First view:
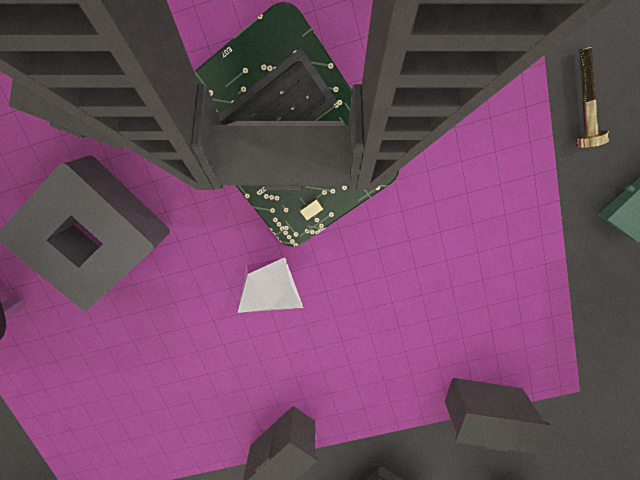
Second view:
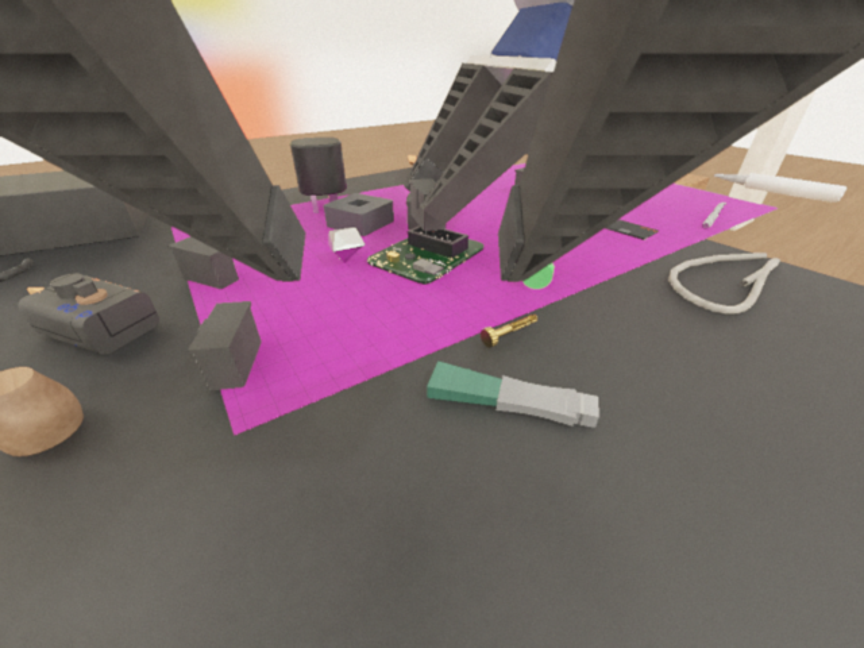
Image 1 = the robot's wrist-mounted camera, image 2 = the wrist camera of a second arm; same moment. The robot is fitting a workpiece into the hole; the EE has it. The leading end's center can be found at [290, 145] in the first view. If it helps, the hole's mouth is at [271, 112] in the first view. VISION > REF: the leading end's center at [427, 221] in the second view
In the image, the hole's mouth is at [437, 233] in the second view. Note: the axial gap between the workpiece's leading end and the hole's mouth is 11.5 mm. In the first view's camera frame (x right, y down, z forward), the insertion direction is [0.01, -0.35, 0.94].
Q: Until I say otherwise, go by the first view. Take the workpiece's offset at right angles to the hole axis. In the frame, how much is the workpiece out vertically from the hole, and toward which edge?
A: 9 mm, toward the bottom edge
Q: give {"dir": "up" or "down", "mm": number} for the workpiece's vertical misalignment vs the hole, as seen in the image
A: {"dir": "down", "mm": 9}
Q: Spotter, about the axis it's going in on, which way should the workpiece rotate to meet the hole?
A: Counterclockwise
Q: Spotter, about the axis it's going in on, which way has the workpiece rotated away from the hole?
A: Clockwise
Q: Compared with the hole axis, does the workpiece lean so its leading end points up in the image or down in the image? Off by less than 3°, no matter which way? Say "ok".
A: ok
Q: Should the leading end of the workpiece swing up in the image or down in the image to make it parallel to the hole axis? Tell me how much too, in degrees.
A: 1° up
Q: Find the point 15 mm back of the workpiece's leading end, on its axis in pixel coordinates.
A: [285, 152]
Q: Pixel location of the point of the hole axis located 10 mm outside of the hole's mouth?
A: [267, 114]
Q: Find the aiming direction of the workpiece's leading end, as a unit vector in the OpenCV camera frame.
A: [0.03, -0.33, 0.94]
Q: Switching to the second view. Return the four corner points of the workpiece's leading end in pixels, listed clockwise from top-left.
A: [410, 214], [431, 212], [446, 229], [424, 231]
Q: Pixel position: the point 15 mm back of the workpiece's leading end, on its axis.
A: [427, 198]
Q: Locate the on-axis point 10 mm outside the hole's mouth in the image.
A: [437, 218]
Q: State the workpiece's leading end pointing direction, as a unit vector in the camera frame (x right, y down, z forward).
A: [-0.01, 0.83, 0.56]
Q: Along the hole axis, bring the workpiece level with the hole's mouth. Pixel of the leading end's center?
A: [427, 238]
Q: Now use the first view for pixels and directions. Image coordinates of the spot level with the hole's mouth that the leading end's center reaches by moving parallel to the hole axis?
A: [293, 140]
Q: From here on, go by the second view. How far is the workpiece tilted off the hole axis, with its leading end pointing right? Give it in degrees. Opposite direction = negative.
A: -1
